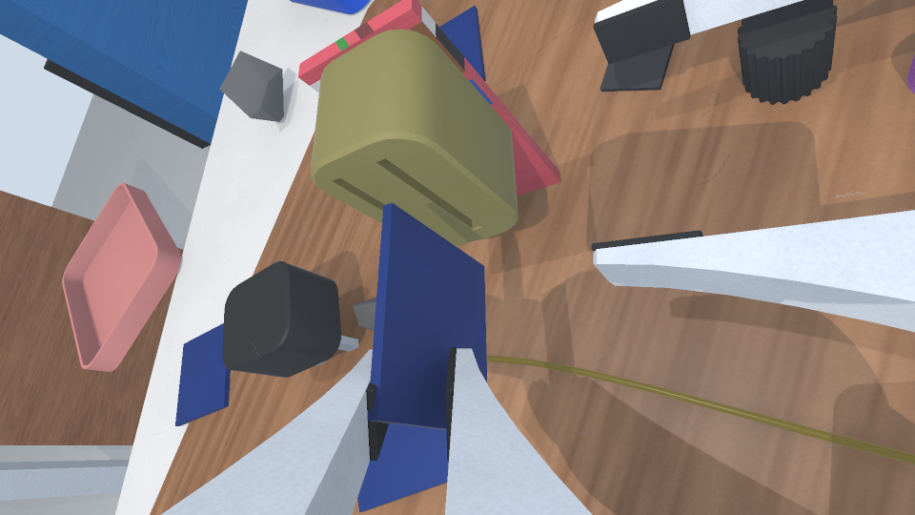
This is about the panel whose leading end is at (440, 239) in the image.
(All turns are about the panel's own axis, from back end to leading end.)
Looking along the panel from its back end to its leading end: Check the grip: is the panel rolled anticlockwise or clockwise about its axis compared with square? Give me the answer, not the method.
anticlockwise
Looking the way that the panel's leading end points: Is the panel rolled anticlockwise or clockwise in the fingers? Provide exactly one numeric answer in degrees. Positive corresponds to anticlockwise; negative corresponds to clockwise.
31
